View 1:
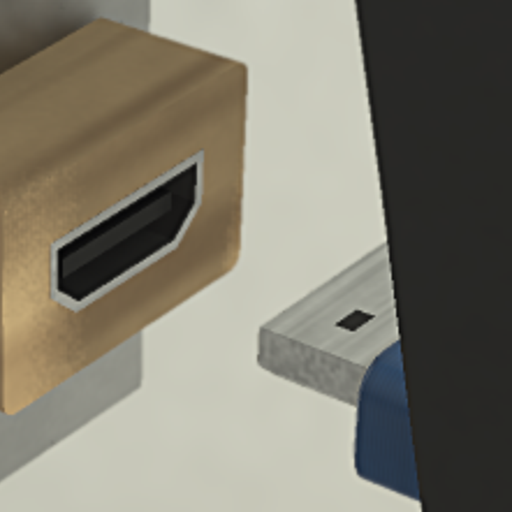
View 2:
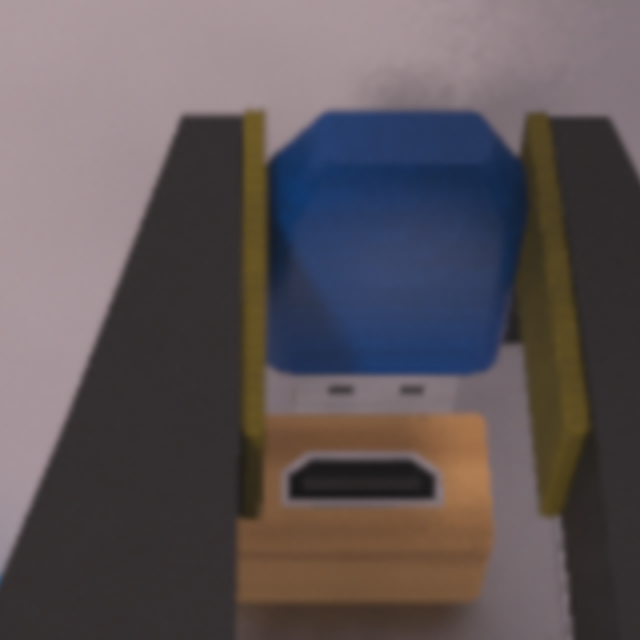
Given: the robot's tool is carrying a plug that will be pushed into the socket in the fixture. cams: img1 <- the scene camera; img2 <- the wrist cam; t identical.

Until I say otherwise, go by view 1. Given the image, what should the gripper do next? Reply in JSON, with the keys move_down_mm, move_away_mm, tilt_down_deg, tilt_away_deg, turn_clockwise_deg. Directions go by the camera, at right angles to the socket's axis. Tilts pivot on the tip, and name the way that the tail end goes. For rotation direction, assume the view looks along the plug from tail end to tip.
{"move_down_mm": 0.0, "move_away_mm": 0.0, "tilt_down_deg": 0, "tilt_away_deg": 0, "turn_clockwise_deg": 0}
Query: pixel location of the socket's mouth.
(127, 237)
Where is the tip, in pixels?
(324, 310)
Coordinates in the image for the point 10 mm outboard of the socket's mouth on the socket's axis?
(253, 284)
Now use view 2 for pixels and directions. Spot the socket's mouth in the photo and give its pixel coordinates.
(362, 479)
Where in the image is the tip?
(372, 395)
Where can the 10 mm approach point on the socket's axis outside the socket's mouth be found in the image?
(368, 425)
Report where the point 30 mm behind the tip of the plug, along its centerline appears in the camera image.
(397, 184)
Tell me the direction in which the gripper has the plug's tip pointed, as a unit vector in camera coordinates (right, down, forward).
[0.00, 0.75, 0.66]
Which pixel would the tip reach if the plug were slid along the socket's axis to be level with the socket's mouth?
(361, 480)
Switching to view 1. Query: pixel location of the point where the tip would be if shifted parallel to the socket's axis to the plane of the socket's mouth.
(127, 237)
